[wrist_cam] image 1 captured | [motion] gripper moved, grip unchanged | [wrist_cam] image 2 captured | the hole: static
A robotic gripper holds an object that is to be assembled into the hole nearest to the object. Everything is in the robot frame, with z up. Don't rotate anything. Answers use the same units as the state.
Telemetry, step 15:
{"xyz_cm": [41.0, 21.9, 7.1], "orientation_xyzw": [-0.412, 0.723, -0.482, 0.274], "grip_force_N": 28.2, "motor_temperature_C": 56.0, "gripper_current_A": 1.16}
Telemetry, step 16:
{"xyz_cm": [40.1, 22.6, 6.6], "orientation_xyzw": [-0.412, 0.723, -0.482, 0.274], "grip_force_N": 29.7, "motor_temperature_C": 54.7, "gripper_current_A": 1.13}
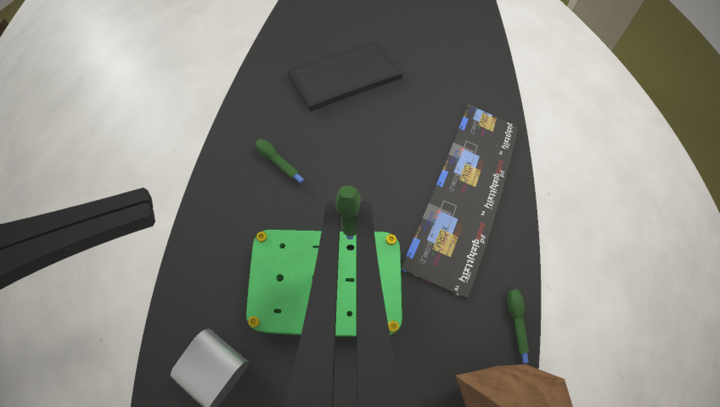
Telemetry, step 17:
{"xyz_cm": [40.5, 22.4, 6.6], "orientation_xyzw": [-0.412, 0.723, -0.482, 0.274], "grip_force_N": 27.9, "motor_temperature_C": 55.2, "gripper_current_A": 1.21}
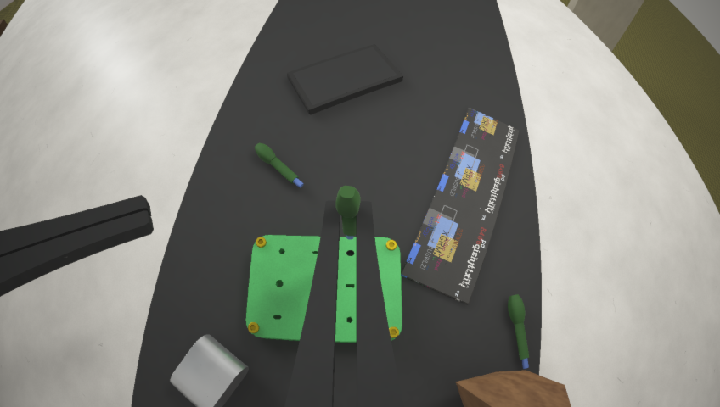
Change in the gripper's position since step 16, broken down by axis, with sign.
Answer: [0.4, -0.2, 0.0]
